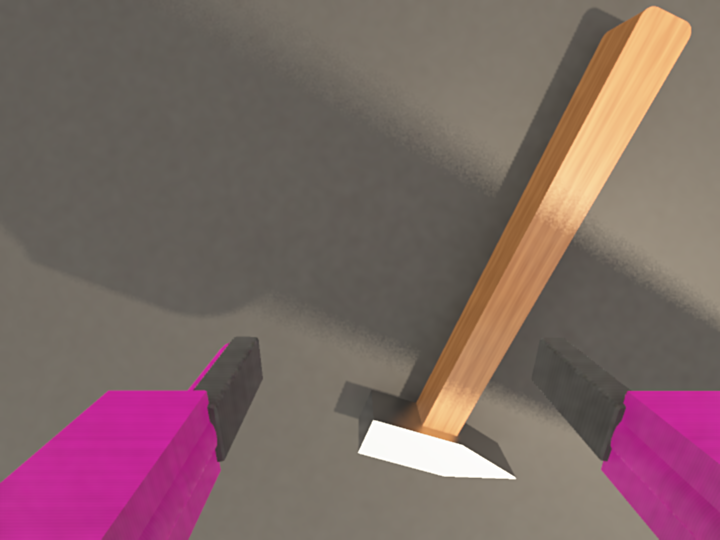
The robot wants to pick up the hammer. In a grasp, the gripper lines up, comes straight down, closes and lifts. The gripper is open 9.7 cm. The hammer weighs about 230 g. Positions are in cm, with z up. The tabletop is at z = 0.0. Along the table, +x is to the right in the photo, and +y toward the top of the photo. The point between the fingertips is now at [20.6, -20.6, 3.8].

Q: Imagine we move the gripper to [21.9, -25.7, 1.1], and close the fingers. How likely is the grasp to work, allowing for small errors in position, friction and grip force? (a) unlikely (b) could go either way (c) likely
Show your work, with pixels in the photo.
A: Open fingertips: [315, 416] and [511, 416]
Their height above the table: 1.1 cm
Way in: clear.
The fingers overlap it by 0.9 cm from their tips.
Width at the pads: 5.1 cm
Once gripped, the pads press on it about 15° from head-on.
Weight: about 230 g
Center of mass: [434, 417], 1.2 cm horizontally from the middle of where it's gripped
The pads can hold that.
Answer: c

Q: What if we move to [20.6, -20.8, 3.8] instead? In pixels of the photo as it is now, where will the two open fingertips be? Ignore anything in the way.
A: [261, 363] and [533, 364]

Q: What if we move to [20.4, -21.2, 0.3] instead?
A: [280, 326] and [484, 327]

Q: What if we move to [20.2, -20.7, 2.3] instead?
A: [262, 338] and [501, 339]

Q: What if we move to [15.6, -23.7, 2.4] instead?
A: [161, 401] and [386, 401]
